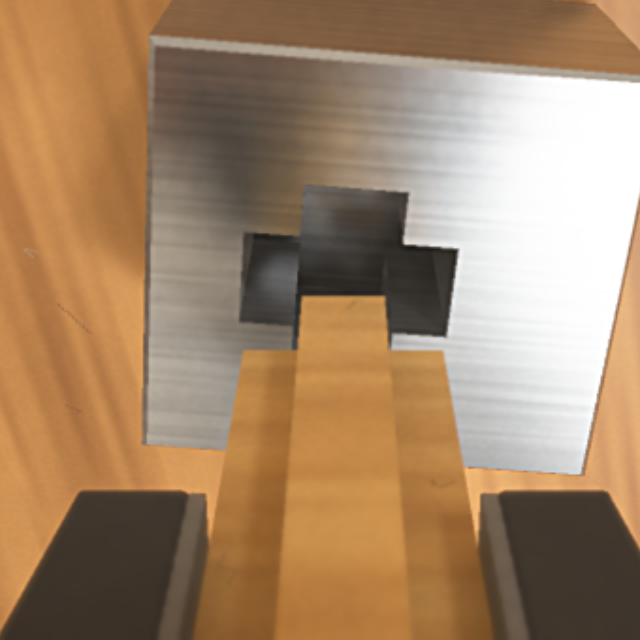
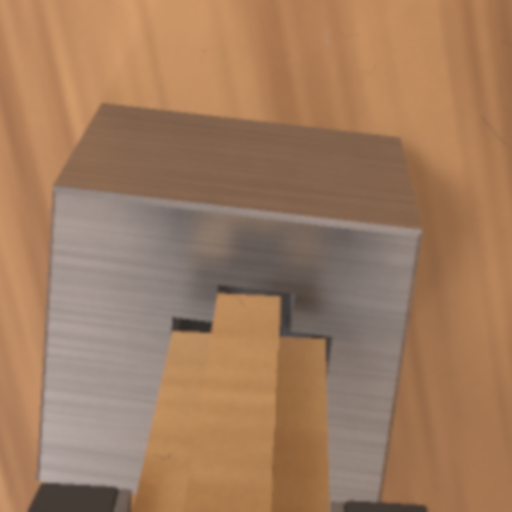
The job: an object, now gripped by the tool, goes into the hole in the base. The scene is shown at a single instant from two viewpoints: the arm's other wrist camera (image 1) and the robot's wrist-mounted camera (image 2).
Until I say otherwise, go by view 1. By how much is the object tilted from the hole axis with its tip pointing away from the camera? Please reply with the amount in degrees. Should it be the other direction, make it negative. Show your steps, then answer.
Tip at x=343, y=382
30 mm back along its center line: x=343, y=603
If it were straight, that would be at x=343, y=613
The difference has a component of 9.8 px nearer to the camera
At about 10.65 px/mm, that's 9.8 / 10.65 = 0.9 mm
Its back end leans asin(0.9 / 30) = 2° that way, so its tip points further from the camera
Answer: 2
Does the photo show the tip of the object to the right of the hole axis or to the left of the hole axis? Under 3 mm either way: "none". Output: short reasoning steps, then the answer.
Tip at x=343, y=382, hole at x=347, y=285
Gap along the axis ≈ 8.4 mm
Pushed straight in, it lands at x=343, y=337
Its miss has a component of 4.3 px to the left
Scale that way ≈ 9.5 px/mm
Offset = 4.3 / 9.5 = 0.5 mm
Answer: none
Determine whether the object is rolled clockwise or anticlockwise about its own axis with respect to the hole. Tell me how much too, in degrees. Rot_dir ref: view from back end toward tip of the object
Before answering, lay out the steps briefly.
Across its tip, its midline runs from x=250, y=382 to x=436, y=382
Matched to the hole, that would run from x=250, y=375 to x=435, y=388
So it's rolled about 5° anticlockwise
Answer: Anticlockwise, 5 degrees
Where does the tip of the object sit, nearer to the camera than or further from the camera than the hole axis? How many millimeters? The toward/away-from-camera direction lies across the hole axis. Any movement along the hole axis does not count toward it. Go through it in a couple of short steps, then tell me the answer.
View 1: tip at x=343, y=382, hole at x=347, y=285
View 2: tip at x=248, y=359, hole at x=248, y=360
Let g be the gap along the axis, d the offset away from view 1's camera, and s the offset to the right in view 1
s ≈ -0.5 mm
In view 1 it looks 9.5 mm out along the axis: 0.47 g + 0.88 d = 9.5
In view 2 it looks -0.1 mm out along the axis: 0.58 g - 0.81 d + 0.06 s = -0.1
Solving: g = 8.6 mm, d = 6.2 mm
Answer: Further, 6.2 mm
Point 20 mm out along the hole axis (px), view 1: x=348, y=395
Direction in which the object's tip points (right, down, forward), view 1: [0.00, -0.34, 0.94]
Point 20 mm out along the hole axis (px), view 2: x=237, y=467
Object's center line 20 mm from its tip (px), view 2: x=236, y=480
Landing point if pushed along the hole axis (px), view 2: x=252, y=320
